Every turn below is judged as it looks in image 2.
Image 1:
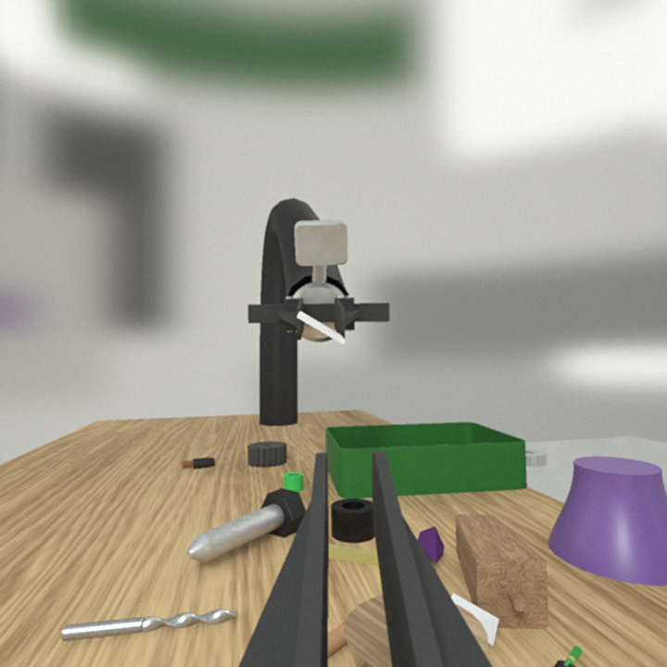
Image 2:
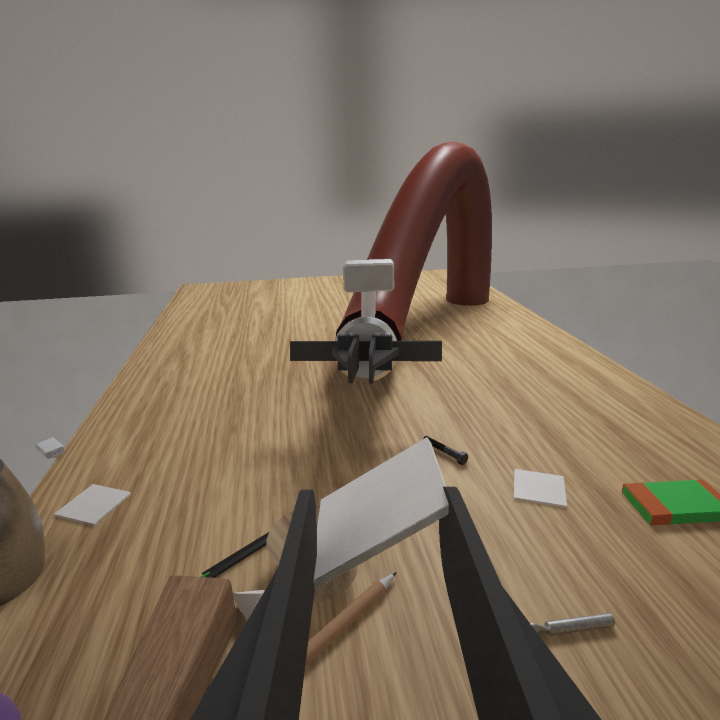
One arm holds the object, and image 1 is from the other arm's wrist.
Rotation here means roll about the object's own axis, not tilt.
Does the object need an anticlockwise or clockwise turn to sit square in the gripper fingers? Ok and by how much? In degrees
clockwise, 31 degrees
